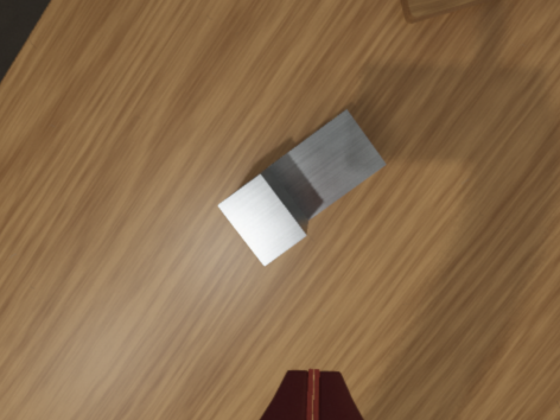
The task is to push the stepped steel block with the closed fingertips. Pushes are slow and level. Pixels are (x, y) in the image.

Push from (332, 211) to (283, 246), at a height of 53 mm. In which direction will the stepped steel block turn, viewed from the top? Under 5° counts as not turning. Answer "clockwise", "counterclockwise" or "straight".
clockwise
